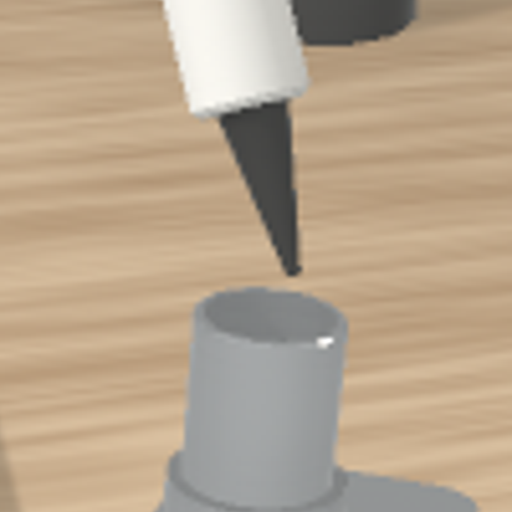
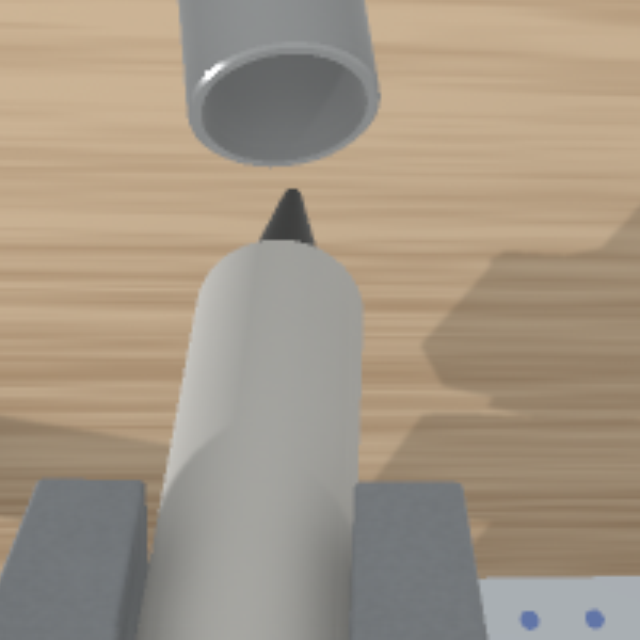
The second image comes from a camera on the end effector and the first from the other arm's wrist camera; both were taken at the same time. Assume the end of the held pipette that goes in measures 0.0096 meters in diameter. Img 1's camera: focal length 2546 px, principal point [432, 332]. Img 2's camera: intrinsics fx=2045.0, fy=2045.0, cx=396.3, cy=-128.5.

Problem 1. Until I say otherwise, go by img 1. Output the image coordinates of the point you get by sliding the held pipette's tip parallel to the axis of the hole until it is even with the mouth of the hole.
[289, 330]
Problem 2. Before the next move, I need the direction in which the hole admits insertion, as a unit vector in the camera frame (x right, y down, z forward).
[-0.11, 0.92, 0.37]
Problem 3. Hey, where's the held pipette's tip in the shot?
[294, 275]
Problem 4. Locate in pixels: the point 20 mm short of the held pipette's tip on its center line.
[256, 122]
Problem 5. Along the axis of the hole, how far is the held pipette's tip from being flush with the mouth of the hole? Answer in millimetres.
7.5 mm
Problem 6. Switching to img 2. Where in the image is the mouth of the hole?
[284, 109]
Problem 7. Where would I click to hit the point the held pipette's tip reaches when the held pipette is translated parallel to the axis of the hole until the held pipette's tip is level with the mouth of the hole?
[285, 139]
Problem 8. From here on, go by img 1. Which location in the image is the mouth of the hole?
[271, 315]
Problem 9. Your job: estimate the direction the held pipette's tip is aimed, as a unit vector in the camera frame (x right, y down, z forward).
[0.23, 0.97, 0.07]
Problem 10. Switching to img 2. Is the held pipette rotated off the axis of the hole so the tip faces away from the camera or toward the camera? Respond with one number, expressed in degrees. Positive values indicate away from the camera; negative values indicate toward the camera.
26
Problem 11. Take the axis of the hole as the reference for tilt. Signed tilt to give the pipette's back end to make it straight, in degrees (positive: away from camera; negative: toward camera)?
+26°
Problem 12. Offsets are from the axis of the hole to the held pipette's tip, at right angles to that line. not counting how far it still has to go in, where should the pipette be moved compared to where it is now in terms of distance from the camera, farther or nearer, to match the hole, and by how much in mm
nearer, 5.1 mm
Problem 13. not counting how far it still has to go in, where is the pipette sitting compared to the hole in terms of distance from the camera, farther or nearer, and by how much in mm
farther, 5.1 mm
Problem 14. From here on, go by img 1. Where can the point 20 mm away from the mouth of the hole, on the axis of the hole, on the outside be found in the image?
[284, 170]
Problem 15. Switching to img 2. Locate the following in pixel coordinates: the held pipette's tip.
[292, 196]
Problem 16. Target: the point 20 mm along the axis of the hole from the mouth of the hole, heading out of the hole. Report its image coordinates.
[304, 267]
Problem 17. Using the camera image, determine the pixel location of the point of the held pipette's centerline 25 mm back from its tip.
[278, 324]
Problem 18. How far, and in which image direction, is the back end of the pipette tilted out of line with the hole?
6° to the left
